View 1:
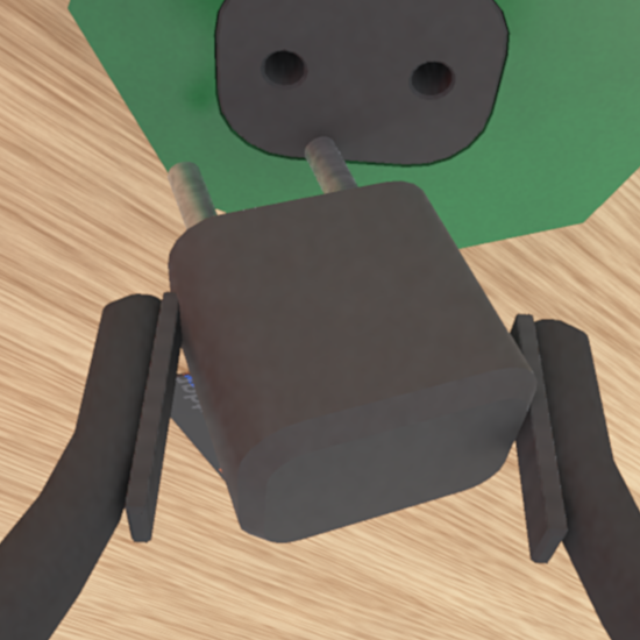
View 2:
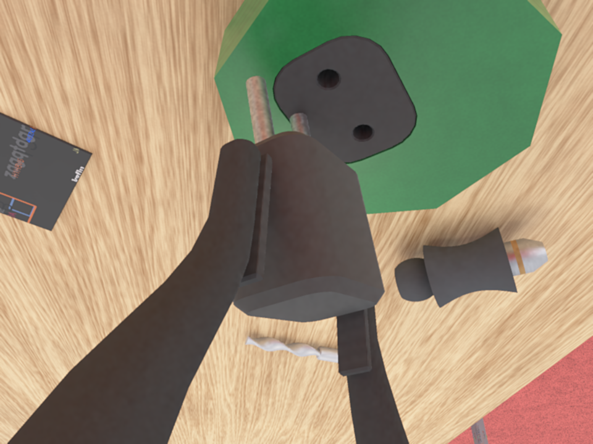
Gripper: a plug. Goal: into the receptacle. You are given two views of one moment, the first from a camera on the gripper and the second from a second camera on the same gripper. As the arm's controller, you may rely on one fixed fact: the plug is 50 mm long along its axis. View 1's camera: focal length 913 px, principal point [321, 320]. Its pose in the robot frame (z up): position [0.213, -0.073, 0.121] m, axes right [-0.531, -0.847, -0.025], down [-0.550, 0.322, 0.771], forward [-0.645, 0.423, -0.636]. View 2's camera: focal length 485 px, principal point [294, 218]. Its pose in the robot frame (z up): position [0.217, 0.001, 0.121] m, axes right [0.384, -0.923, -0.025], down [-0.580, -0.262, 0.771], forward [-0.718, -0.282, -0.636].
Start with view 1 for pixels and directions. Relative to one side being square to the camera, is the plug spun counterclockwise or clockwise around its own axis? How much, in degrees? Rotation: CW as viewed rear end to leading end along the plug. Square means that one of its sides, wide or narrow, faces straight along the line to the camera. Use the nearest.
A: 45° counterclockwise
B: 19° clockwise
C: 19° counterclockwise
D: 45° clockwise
B

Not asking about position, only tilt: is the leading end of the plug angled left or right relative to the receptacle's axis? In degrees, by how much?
21° left

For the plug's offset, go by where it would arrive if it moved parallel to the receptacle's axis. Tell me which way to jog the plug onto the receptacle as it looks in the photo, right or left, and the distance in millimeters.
Right, 13.3 millimeters

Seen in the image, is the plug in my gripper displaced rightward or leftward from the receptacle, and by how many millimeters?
Leftward, 13.3 mm

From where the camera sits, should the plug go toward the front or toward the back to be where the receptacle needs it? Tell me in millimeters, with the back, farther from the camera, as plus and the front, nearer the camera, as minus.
-11.5 mm

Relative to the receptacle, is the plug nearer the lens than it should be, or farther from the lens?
Farther

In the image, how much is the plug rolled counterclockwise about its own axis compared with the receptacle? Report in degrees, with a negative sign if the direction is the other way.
0
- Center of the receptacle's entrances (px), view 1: [358, 75]
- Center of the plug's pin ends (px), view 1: [252, 159]
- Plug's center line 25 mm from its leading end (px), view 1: [313, 294]
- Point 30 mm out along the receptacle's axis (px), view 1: [358, 243]
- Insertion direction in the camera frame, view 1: [0.02, -0.77, 0.64]
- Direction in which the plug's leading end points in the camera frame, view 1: [-0.34, -0.74, 0.58]
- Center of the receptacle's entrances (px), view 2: [346, 107]
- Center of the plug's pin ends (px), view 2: [278, 99]
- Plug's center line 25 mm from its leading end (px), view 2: [295, 195]
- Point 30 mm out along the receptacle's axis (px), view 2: [352, 196]
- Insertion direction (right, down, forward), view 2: [0.02, -0.77, 0.64]
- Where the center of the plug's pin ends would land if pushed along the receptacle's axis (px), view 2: [278, 89]
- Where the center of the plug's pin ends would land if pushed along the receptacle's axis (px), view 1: [254, 139]
